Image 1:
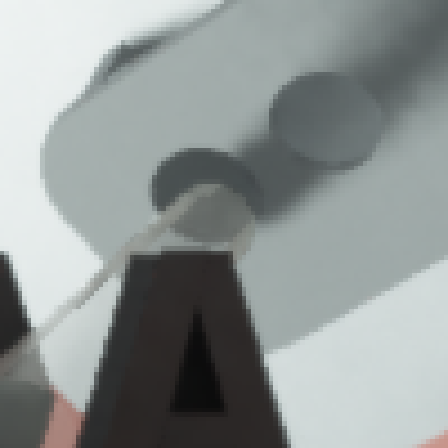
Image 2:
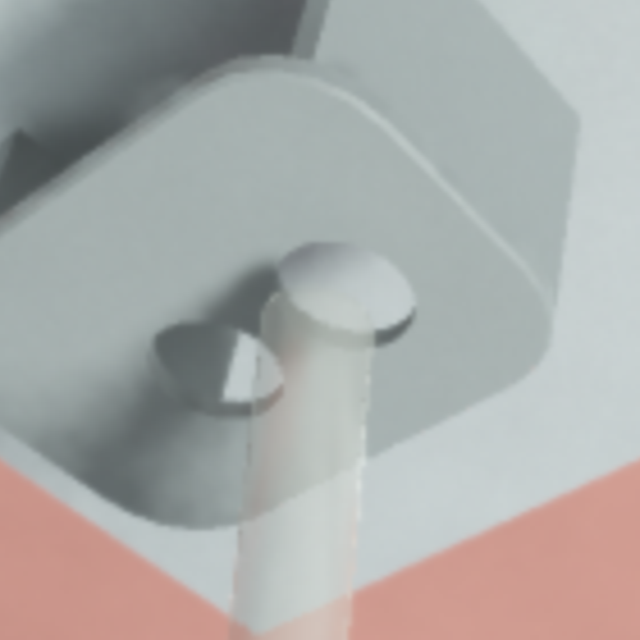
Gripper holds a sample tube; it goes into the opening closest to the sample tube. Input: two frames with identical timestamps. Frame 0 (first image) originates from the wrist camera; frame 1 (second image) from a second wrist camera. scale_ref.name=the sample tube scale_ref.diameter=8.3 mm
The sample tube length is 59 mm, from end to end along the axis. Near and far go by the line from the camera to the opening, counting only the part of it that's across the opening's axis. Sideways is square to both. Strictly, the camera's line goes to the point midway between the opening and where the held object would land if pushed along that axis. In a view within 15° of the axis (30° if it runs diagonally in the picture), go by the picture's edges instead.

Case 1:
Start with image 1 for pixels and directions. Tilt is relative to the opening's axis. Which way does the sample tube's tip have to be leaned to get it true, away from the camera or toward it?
Toward
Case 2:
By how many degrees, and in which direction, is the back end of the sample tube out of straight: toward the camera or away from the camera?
17°, toward the camera
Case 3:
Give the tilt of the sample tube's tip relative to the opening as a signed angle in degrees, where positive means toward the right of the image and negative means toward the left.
+7°
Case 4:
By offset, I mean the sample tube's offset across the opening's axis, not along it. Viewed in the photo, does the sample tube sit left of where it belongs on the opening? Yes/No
No
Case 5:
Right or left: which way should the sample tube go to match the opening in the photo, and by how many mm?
Left, 1.6 mm
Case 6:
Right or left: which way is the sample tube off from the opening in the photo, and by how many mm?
Right, 1.6 mm
